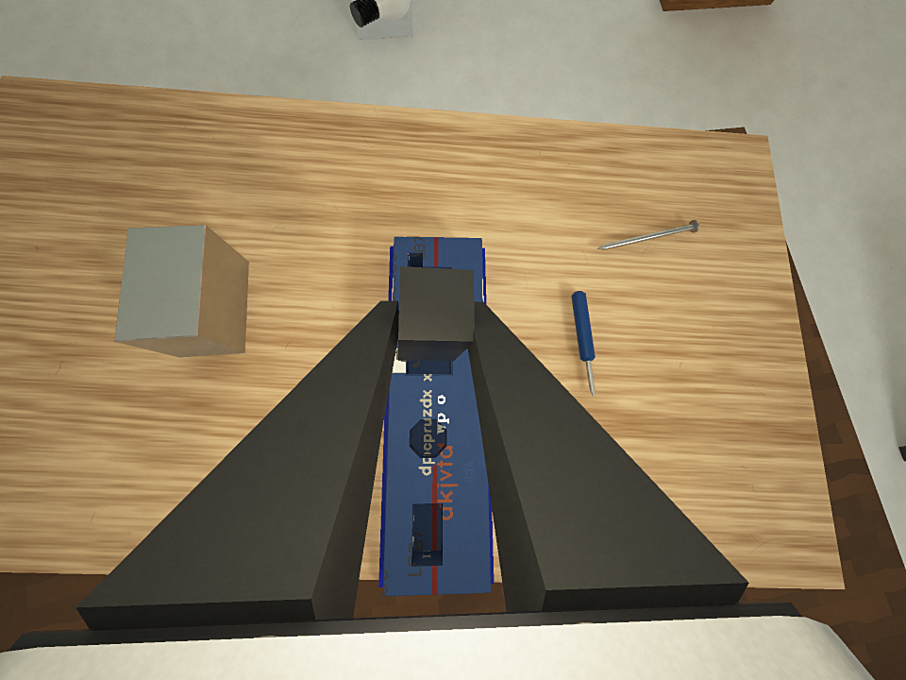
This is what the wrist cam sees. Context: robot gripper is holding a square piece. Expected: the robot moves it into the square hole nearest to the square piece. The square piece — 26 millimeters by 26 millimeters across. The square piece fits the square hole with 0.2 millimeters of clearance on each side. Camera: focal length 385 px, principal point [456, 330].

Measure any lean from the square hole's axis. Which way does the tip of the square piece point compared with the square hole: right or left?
Left
